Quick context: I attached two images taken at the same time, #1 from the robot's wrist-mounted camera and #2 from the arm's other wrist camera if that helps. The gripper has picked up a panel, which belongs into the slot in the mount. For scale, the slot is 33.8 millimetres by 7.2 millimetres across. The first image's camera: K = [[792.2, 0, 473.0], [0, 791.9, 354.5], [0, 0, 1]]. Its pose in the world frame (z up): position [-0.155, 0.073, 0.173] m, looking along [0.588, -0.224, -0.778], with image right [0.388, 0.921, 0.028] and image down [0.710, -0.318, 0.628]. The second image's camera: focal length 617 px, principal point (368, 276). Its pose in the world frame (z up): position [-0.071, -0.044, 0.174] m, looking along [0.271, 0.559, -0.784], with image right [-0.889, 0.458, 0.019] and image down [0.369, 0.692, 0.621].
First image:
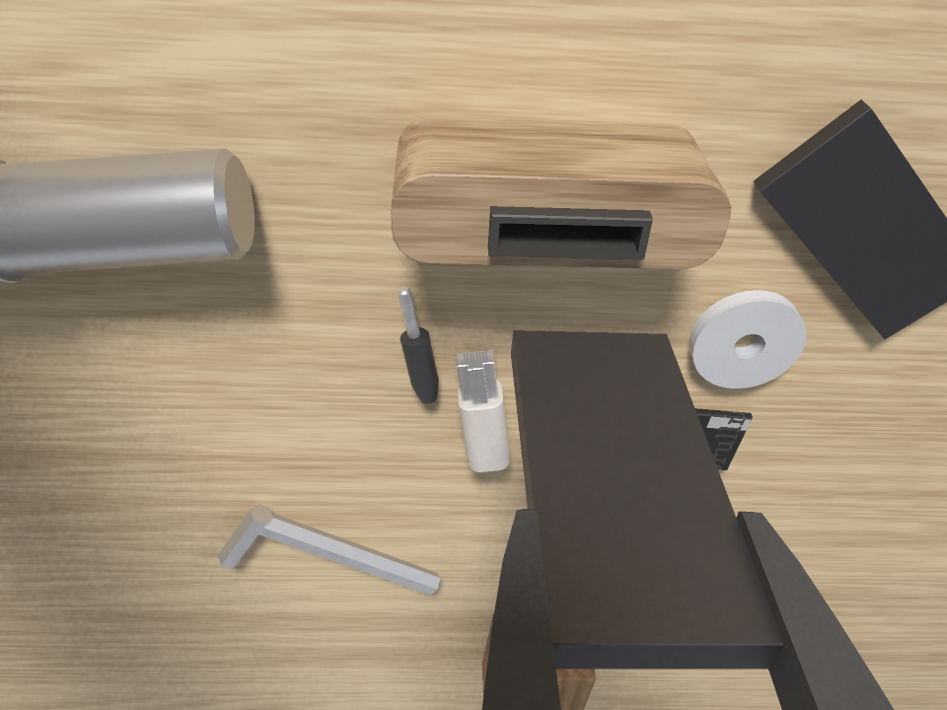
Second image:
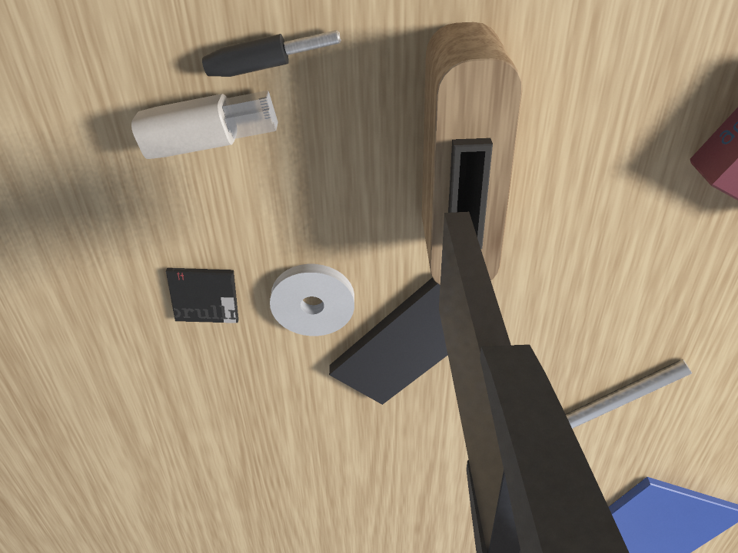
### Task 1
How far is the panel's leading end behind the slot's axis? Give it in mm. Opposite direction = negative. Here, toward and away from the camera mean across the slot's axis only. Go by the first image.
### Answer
8.6

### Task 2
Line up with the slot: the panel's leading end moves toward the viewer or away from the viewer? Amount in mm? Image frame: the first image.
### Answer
8.6 mm toward

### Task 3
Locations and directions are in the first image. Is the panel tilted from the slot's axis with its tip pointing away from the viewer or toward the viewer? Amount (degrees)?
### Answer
1° away

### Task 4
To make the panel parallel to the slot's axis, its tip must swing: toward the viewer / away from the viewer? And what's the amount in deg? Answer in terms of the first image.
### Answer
1° toward

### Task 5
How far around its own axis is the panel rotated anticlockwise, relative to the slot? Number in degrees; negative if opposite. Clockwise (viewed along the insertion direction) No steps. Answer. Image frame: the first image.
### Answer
0
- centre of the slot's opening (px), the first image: (569, 238)
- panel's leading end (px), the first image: (588, 343)
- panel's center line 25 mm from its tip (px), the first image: (607, 422)
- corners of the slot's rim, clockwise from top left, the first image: (499, 223), (643, 226), (637, 253), (497, 249)
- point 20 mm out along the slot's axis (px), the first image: (581, 285)
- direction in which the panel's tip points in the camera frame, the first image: [-0.03, -0.61, 0.79]
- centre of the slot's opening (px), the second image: (469, 201)
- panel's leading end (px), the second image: (452, 262)
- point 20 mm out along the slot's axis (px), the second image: (479, 238)
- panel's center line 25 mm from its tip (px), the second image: (468, 324)
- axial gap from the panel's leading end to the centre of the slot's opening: 29.4 mm
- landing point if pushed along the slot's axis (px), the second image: (441, 206)
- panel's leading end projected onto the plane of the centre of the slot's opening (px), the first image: (571, 269)
